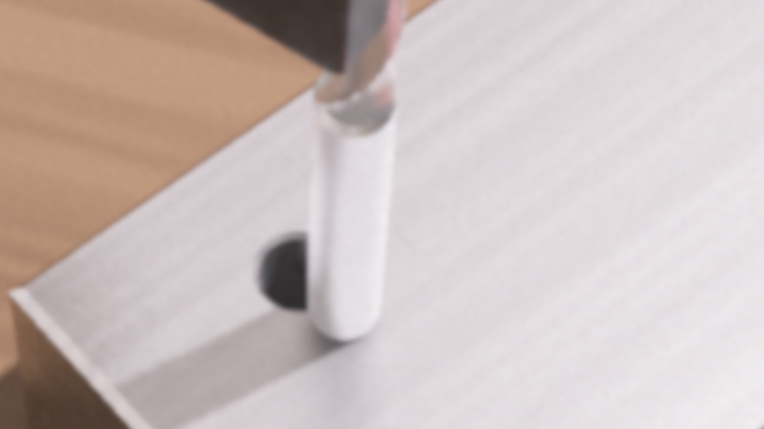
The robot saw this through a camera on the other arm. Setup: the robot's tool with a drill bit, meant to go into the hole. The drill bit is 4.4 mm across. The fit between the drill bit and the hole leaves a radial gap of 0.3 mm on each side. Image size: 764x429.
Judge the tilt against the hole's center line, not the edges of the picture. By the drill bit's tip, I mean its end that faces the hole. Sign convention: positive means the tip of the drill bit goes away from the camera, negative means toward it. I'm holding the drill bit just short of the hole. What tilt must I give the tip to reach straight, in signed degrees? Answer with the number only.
-10
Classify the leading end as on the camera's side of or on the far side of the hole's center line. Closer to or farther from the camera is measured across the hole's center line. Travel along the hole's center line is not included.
camera's side
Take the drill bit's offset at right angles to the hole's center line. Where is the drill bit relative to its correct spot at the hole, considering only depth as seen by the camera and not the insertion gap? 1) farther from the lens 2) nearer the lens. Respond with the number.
2
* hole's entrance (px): [299, 271]
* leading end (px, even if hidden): [343, 307]
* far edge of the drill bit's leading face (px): [344, 280]
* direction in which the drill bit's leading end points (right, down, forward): [-0.03, 0.22, 0.97]
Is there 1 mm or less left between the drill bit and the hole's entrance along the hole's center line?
yes
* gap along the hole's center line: 0.4 mm
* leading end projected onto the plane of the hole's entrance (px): [343, 311]
